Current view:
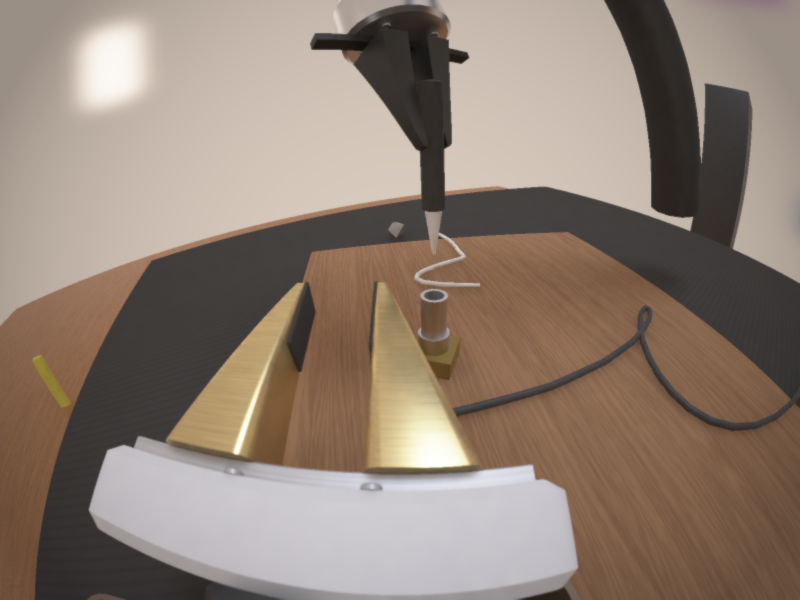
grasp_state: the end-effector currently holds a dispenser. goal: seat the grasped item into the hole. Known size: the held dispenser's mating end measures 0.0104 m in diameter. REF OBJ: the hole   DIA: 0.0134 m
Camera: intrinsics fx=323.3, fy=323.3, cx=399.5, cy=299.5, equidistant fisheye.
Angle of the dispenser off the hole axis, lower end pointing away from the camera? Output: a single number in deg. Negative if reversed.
0
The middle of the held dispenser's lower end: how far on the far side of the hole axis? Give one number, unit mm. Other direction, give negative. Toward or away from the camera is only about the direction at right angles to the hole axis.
1.3
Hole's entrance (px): (434, 295)
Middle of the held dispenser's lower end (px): (433, 253)
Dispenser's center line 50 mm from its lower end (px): (432, 172)
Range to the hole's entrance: 21.1 cm
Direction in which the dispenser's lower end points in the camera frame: [0.05, 0.87, 0.49]
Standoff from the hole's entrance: 28.4 mm
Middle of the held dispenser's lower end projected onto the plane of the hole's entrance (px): (434, 294)
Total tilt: 0 deg
